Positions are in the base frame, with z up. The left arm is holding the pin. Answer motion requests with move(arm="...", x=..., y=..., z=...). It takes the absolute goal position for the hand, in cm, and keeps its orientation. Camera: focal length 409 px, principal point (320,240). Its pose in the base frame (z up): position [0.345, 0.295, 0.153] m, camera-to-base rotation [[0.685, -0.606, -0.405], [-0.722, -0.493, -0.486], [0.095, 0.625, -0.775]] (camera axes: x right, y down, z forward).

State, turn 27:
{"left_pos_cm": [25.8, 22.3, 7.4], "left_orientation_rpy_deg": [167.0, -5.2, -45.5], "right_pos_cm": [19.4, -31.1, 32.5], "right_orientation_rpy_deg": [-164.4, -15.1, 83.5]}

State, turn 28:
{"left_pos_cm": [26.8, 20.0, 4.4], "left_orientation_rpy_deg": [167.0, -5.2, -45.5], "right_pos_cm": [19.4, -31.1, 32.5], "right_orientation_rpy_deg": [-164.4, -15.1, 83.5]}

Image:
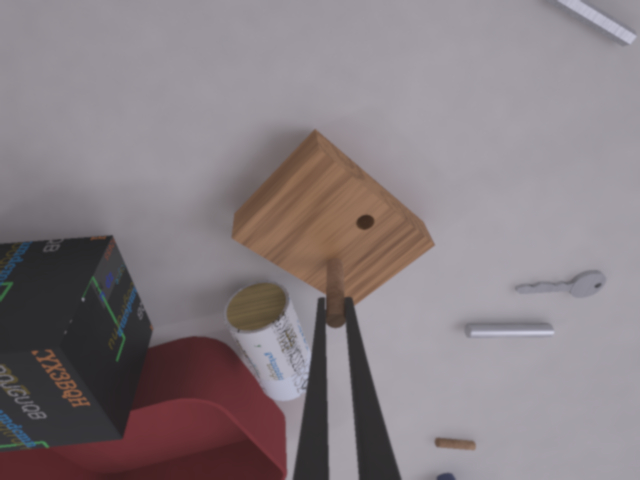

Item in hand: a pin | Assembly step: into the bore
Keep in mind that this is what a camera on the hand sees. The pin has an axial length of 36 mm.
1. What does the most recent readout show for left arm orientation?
[167.0, -5.2, -45.5]

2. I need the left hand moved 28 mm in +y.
move(arm="left", x=26.8, y=22.8, z=4.4)

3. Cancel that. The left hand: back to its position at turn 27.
move(arm="left", x=25.8, y=22.3, z=7.4)

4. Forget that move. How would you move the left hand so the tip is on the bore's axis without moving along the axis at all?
move(arm="left", x=29.2, y=20.6, z=4.4)
